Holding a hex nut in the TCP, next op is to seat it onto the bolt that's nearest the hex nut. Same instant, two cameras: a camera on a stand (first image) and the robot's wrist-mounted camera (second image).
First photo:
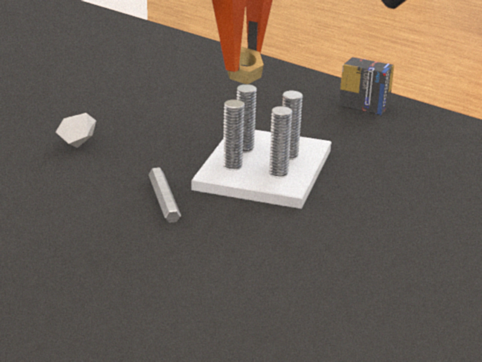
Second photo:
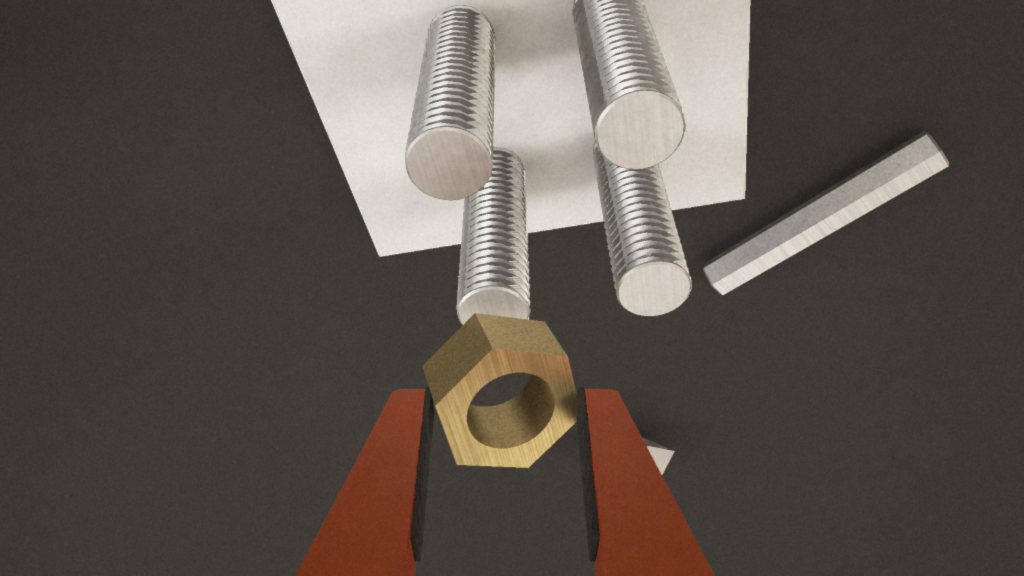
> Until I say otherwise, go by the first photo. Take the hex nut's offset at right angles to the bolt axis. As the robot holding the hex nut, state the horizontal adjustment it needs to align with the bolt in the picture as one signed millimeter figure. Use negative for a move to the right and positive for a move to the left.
-2.3 mm

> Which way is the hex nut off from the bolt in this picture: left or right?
left

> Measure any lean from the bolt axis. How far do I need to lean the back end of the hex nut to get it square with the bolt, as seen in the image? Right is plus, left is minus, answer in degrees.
-6°

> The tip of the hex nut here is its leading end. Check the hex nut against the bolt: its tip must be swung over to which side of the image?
Right

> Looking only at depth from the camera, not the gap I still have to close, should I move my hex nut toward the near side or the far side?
Toward the near side.

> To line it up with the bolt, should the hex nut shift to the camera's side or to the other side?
the camera's side

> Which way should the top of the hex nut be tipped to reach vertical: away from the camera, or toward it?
away

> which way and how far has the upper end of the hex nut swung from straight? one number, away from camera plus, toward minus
-21°
